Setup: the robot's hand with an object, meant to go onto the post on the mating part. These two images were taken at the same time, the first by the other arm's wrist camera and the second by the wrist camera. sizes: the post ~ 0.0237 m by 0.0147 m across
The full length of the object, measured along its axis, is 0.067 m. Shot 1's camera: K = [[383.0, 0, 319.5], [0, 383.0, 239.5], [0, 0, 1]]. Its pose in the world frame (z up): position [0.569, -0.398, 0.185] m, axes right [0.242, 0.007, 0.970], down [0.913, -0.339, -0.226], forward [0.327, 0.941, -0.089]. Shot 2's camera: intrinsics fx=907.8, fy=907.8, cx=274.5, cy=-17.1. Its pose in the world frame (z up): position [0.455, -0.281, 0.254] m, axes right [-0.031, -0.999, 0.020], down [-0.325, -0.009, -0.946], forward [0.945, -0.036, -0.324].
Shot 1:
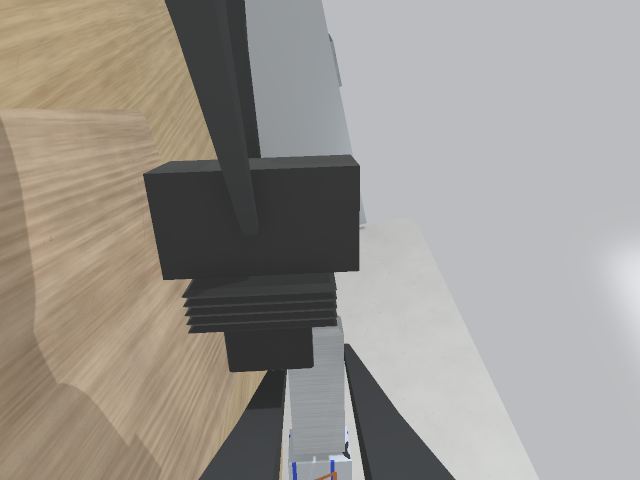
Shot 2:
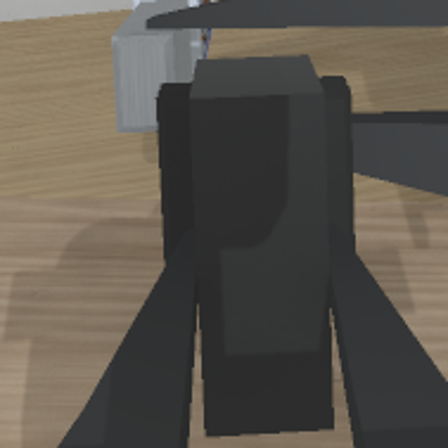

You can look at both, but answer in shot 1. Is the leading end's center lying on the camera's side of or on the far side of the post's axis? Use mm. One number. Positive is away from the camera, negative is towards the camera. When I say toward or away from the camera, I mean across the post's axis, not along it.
-24.9
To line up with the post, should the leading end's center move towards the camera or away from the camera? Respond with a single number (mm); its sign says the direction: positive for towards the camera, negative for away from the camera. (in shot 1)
-24.9
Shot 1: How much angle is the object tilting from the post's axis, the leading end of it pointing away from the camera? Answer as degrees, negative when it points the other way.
1
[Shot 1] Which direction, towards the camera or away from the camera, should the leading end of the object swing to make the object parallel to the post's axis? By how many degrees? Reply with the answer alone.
towards, 1 deg
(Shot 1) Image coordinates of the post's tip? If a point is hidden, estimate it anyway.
(314, 322)
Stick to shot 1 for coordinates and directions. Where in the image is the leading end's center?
(273, 352)
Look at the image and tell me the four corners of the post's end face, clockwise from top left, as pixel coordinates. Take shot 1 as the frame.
(291, 316), (336, 314), (338, 328), (290, 330)
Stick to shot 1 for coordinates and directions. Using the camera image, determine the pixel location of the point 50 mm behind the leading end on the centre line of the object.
(261, 218)
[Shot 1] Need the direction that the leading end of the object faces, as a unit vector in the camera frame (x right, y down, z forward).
[0.03, 0.94, 0.35]
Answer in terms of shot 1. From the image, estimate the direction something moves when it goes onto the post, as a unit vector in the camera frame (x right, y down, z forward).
[0.03, 0.94, 0.34]
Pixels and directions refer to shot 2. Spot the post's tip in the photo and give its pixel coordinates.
(143, 86)
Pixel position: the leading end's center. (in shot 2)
(254, 147)
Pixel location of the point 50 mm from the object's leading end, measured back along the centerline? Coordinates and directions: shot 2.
(260, 228)
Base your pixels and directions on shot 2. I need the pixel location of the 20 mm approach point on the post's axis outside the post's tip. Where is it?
(133, 106)
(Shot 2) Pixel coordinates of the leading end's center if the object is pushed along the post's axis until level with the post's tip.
(253, 142)
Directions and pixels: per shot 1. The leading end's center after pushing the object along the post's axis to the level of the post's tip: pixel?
(274, 363)
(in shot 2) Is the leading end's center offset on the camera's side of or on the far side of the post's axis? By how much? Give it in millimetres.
far side, 9.0 mm
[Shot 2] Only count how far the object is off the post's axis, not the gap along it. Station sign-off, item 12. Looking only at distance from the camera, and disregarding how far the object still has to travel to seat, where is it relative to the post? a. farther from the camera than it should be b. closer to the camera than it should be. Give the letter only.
a
